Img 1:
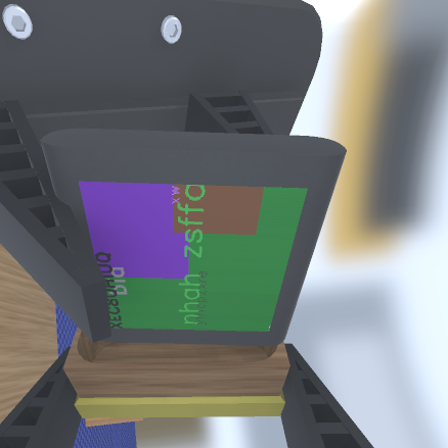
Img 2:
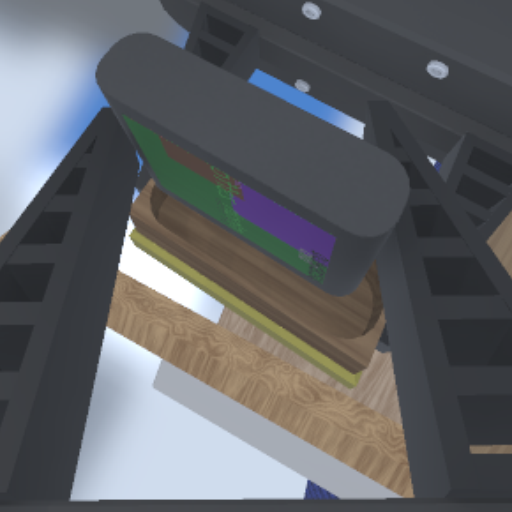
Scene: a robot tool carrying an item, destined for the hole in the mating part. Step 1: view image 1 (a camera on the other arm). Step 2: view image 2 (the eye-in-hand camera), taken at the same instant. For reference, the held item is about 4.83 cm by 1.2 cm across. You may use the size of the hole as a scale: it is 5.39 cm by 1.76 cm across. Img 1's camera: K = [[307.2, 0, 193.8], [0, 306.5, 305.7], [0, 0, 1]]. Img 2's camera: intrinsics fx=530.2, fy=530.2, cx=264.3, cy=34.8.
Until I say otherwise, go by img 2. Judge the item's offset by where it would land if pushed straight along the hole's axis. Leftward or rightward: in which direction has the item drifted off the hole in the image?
Leftward

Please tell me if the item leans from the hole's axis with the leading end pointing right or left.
right

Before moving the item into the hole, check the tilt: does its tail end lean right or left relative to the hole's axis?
left

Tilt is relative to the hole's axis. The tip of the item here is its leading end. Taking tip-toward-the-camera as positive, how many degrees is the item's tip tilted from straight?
-2 degrees

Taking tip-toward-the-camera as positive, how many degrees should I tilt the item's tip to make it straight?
2 degrees

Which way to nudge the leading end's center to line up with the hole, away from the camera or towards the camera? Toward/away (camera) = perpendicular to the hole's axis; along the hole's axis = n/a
towards

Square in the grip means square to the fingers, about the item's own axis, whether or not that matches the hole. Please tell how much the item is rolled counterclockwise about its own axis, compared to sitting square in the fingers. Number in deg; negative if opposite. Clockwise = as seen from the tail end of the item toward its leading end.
-31
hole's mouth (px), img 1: [177, 335]
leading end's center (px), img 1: [189, 326]
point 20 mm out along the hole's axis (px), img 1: [172, 279]
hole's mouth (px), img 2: [263, 239]
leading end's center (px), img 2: [255, 212]
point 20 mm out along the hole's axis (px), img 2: [268, 206]
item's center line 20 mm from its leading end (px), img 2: [249, 178]
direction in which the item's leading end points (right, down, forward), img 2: [0.03, 0.57, 0.82]
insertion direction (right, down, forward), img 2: [-0.04, 0.60, 0.80]
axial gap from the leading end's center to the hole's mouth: 6.0 mm
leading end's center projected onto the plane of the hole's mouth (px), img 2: [254, 222]
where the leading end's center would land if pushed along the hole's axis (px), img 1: [190, 341]
